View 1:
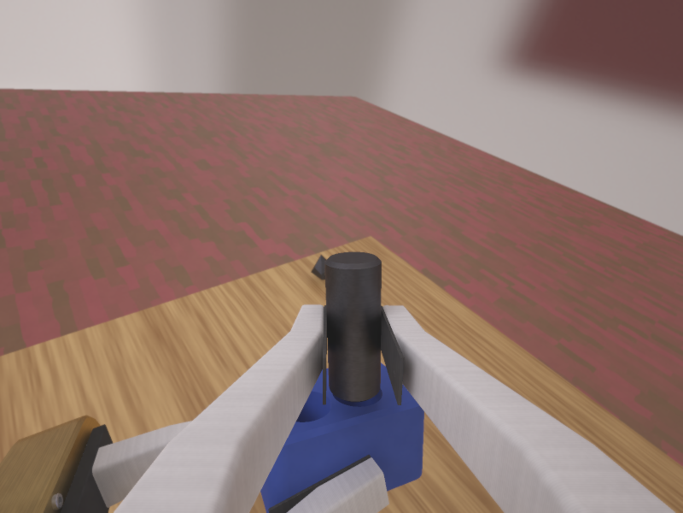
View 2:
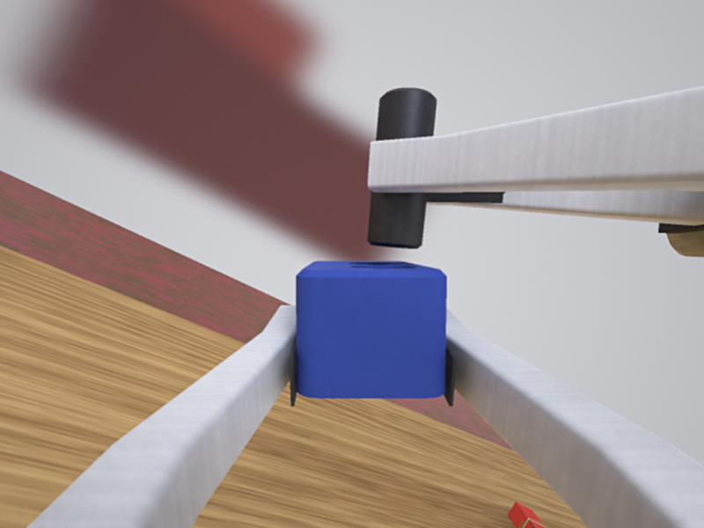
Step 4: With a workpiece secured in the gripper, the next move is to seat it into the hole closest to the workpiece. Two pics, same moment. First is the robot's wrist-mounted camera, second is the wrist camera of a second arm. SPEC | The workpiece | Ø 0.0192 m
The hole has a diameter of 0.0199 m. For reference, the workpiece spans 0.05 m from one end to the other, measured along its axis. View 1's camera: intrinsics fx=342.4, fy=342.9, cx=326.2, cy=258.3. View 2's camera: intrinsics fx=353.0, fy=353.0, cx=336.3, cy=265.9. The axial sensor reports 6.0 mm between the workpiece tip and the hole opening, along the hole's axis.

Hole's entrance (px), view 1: (357, 392)
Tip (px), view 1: (354, 388)
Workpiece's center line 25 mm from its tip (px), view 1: (353, 326)
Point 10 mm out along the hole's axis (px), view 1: (357, 368)
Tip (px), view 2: (393, 246)
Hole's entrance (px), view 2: (374, 263)
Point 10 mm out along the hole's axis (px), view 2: (375, 235)
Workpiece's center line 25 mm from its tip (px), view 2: (400, 174)
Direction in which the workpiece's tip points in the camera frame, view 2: [-0.08, 0.99, 0.11]
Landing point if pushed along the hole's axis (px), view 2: (393, 263)
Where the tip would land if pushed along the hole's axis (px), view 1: (354, 402)
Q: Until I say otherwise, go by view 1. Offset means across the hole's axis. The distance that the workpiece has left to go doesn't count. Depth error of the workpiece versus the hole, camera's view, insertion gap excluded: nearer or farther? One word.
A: nearer
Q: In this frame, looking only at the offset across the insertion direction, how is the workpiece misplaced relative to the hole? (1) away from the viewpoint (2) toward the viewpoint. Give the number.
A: 2
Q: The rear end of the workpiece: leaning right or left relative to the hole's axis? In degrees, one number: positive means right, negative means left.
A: -1
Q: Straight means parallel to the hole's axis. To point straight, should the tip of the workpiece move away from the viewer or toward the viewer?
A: toward
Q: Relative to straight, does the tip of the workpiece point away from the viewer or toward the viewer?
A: away
